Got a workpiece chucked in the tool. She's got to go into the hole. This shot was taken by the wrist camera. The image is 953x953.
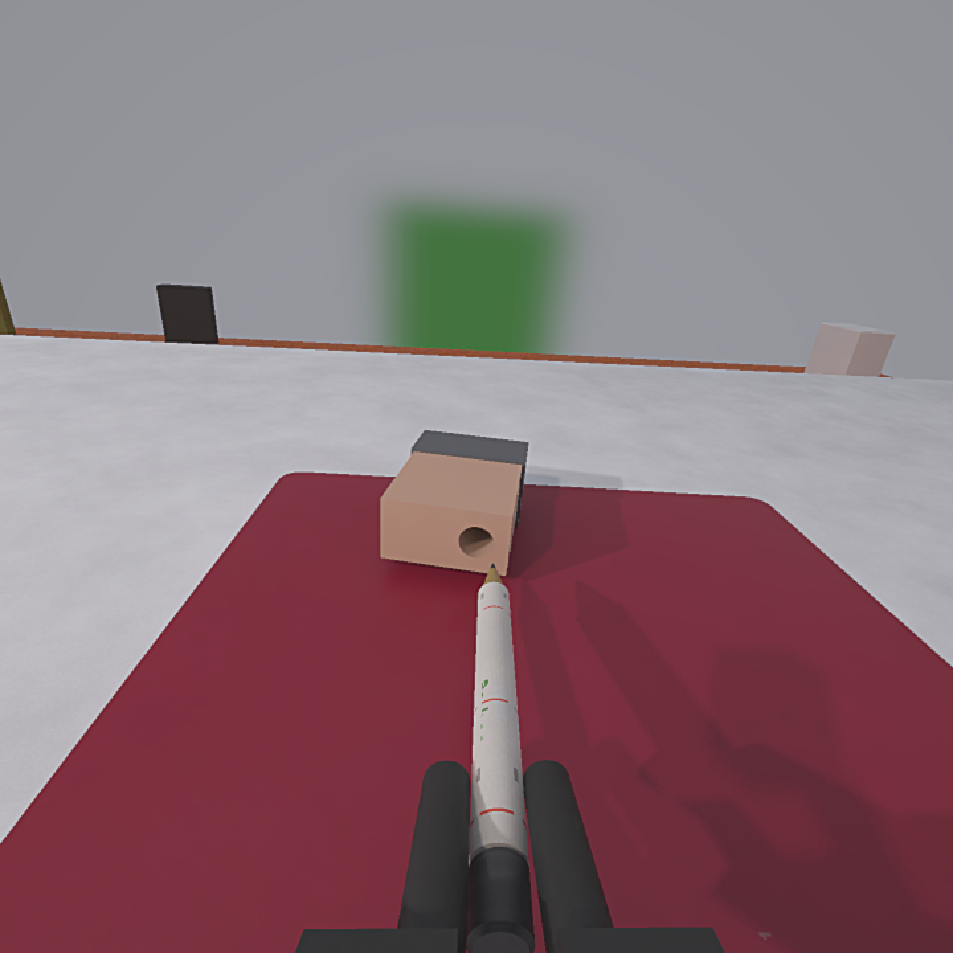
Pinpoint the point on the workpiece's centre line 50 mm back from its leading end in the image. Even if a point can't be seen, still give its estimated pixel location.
(494, 634)

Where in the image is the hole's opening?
(476, 542)

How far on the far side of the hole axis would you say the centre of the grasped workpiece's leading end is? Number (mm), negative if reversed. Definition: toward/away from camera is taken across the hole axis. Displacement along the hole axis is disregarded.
-3

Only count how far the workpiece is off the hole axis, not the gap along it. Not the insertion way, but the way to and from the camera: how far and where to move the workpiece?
3 mm farther from the camera

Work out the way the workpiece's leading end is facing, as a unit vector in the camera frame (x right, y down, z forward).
[0.02, -0.28, 0.96]

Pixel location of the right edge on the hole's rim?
(493, 547)

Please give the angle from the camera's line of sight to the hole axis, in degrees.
32°

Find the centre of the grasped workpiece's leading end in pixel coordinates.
(492, 564)

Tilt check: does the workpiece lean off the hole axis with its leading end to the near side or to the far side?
far side

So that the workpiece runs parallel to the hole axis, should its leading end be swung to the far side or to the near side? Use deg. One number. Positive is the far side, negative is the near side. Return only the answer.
-9

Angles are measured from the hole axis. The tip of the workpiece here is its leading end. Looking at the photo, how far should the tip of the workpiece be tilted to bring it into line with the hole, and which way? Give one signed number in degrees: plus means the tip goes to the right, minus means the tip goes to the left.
6°

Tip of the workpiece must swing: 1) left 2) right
2

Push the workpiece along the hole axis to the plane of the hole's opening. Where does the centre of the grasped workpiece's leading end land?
(497, 542)

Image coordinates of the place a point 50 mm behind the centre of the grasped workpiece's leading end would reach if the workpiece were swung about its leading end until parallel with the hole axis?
(474, 650)

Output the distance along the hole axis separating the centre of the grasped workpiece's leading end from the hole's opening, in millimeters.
18 mm
